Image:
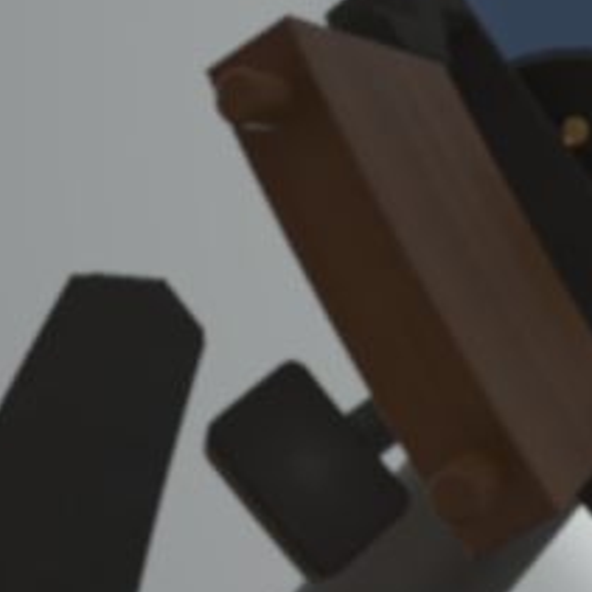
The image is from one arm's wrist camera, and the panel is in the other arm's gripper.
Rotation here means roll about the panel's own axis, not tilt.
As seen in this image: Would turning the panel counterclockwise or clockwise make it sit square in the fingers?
counterclockwise
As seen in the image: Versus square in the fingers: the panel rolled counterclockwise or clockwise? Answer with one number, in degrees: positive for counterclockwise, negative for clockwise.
-6.5
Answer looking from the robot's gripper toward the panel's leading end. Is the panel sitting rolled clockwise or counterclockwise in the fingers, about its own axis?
counterclockwise
